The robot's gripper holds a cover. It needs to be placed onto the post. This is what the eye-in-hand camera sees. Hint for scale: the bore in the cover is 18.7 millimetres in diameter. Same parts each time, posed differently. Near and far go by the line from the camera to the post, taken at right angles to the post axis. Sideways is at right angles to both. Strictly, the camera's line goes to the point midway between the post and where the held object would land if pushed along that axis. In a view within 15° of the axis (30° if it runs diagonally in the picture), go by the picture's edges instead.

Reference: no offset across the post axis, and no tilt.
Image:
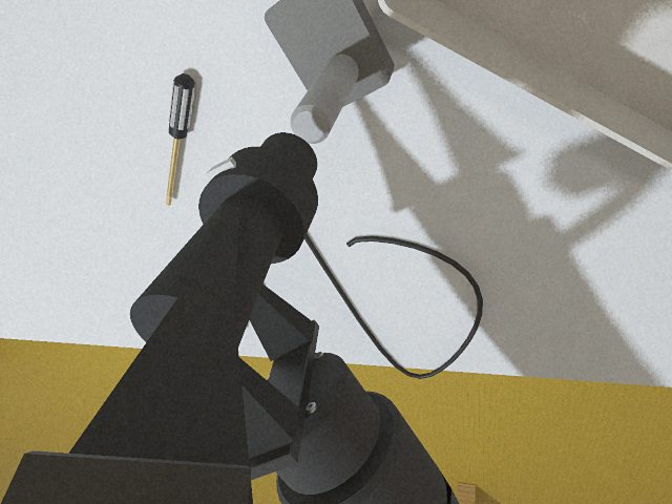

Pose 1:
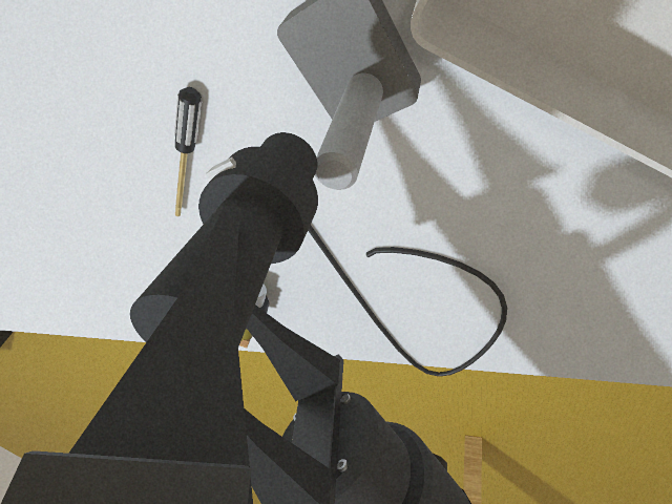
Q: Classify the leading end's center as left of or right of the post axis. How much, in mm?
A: left, 17.7 mm
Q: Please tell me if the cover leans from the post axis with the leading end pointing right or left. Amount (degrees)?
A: right, 2 degrees
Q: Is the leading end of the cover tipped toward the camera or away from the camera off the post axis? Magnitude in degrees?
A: away, 5 degrees
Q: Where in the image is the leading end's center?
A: [288, 159]
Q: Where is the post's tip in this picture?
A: [334, 174]
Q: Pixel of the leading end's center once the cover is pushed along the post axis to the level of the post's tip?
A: [289, 157]

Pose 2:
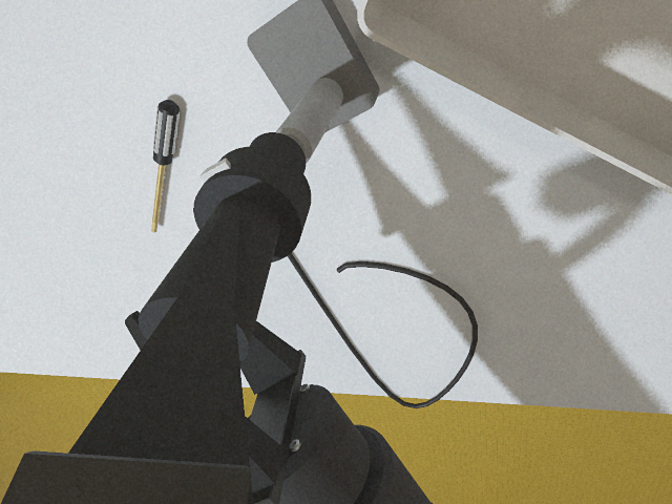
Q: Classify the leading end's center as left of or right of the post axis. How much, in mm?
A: left, 2.0 mm
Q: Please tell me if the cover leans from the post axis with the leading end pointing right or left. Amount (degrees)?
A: left, 5 degrees
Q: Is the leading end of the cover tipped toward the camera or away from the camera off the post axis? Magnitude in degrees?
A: 0 degrees
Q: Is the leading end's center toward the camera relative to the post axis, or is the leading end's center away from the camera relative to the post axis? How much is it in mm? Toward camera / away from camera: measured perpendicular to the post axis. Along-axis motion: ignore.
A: toward, 2.7 mm
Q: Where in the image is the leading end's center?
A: [277, 159]
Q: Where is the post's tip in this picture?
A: [289, 150]
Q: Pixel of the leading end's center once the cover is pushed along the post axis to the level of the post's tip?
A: [289, 142]

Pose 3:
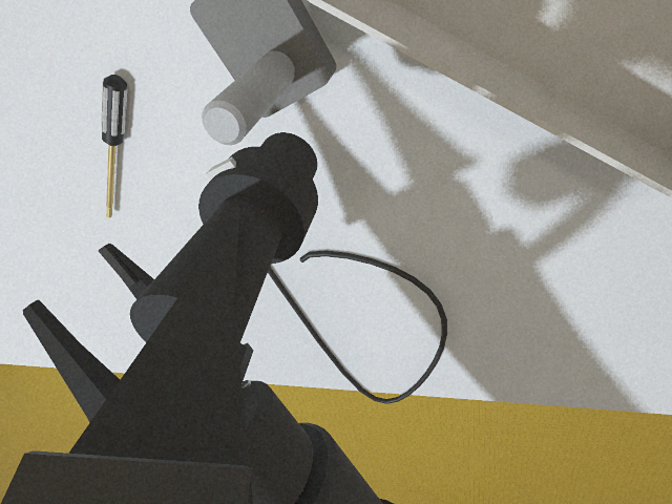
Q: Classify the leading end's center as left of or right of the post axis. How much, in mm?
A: right, 26.3 mm
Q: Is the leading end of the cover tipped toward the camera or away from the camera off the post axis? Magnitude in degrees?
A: toward, 2 degrees
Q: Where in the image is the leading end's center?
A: [288, 159]
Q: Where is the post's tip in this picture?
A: [221, 125]
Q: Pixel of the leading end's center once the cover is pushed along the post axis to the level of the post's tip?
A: [289, 158]

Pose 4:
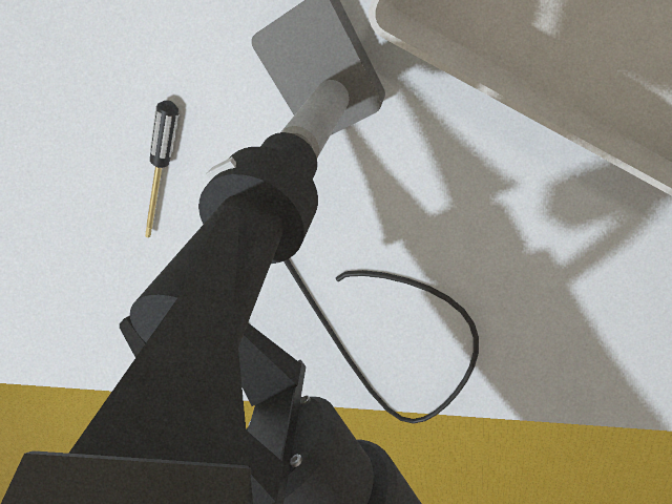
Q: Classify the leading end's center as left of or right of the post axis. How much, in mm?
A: 0.0 mm
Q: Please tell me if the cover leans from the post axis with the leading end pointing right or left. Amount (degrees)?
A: right, 1 degree
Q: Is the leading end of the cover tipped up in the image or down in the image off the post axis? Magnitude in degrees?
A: up, 5 degrees
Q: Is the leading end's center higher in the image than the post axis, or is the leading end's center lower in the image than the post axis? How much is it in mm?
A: higher, 0.1 mm
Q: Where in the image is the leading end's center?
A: [288, 159]
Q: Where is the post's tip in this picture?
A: [296, 149]
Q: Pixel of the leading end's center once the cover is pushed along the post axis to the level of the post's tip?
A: [296, 149]
